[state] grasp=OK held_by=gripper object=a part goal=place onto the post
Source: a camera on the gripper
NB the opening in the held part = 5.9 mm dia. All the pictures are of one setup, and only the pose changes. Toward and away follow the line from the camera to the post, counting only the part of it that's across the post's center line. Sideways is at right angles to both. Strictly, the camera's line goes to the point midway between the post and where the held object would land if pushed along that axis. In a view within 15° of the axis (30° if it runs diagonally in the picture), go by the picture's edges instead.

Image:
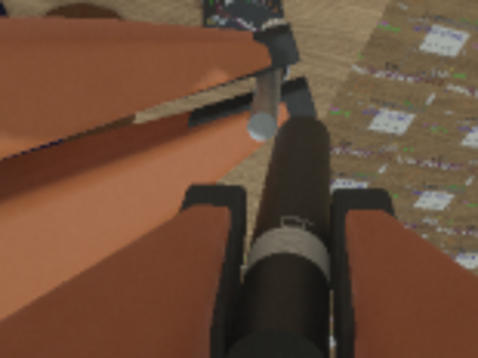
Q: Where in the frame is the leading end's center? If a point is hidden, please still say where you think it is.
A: [302, 141]
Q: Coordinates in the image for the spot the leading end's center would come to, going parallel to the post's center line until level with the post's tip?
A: [302, 132]

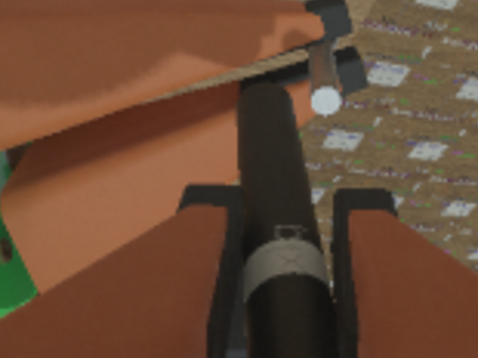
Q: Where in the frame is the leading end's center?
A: [264, 106]
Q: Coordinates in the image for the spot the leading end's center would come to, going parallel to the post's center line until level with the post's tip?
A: [265, 99]

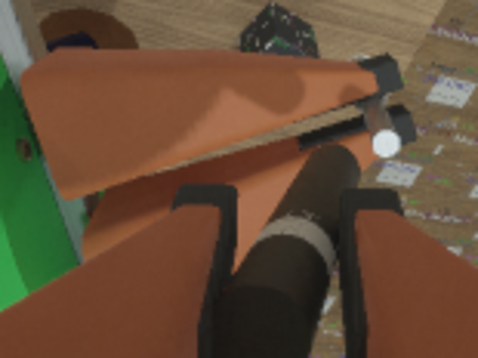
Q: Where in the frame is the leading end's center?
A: [332, 170]
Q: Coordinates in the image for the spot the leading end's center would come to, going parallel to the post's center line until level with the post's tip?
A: [329, 144]

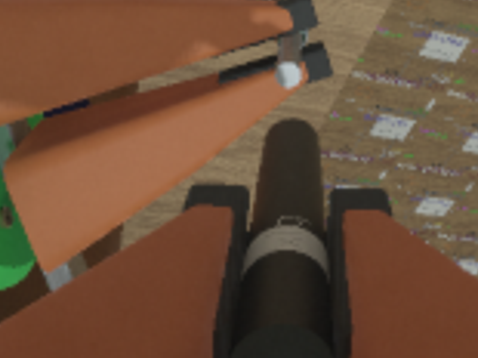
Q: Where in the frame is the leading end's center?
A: [291, 144]
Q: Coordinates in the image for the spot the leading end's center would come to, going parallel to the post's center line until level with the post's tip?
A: [293, 101]

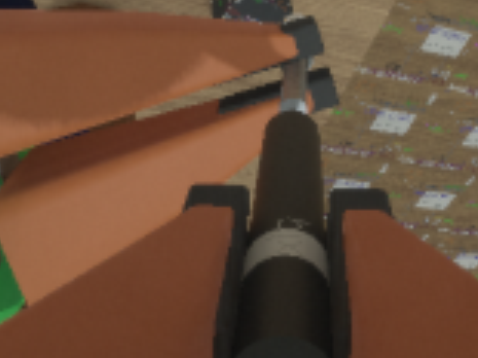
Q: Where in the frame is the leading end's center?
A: [291, 135]
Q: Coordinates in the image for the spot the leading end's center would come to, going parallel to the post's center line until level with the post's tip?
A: [292, 111]

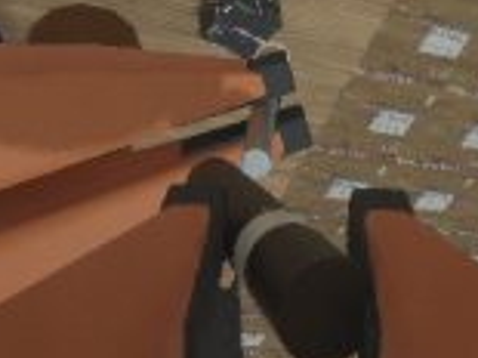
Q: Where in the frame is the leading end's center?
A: [213, 185]
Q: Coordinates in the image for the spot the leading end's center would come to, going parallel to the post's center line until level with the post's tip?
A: [215, 179]

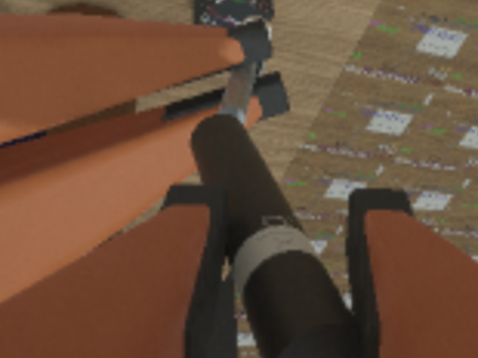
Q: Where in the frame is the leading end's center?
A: [218, 140]
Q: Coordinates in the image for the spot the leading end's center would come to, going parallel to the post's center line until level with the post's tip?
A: [224, 121]

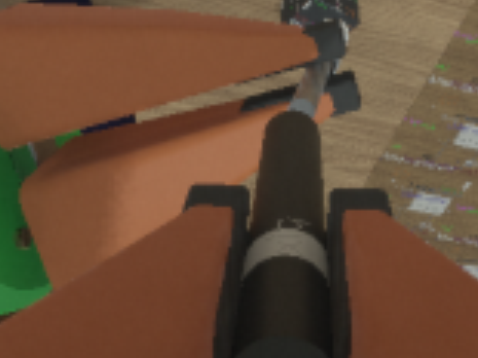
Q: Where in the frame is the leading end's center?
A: [291, 135]
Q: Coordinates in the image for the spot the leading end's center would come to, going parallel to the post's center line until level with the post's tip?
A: [301, 112]
